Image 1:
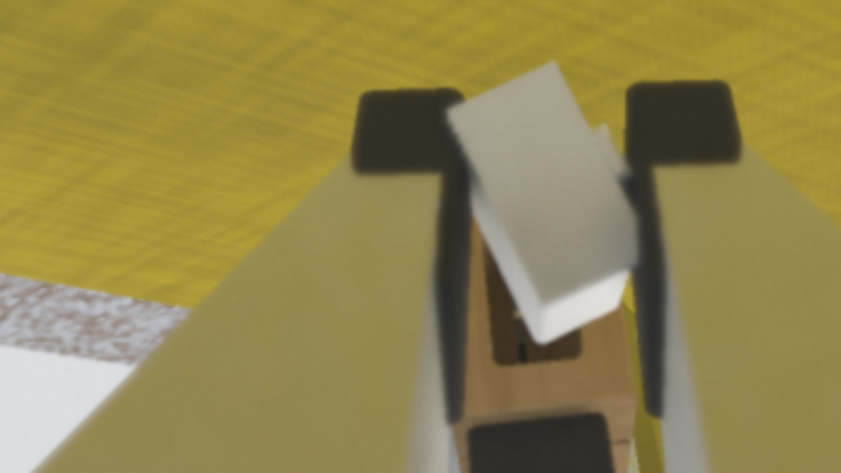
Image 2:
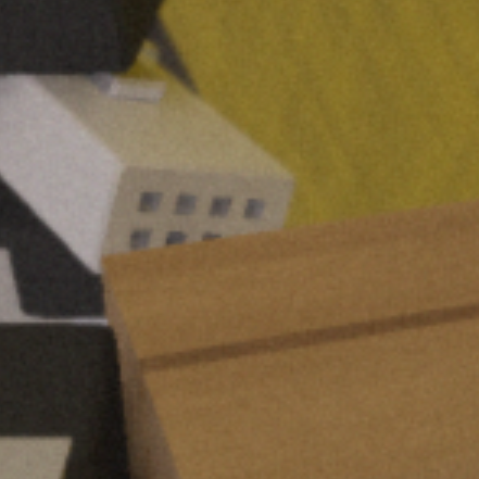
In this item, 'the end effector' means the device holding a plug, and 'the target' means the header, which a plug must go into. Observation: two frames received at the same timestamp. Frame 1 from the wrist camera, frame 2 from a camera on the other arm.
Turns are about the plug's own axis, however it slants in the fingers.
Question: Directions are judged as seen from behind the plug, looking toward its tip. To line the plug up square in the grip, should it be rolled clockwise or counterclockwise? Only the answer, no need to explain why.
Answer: clockwise

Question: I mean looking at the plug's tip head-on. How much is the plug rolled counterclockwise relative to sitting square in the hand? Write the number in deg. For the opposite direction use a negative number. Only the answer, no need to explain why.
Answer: -24

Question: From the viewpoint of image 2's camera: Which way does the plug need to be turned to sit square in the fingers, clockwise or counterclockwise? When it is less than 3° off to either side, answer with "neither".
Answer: counterclockwise

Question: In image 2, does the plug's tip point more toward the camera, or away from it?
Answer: toward
